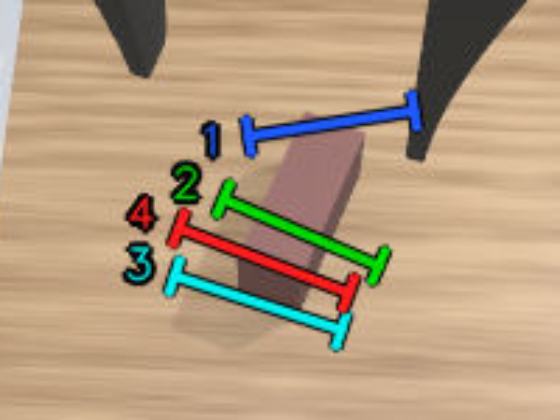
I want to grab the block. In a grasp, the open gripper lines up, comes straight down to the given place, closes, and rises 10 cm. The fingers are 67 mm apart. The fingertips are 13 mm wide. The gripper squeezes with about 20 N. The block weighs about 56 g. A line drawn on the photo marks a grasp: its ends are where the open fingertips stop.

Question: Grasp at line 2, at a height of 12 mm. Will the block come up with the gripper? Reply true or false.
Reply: true
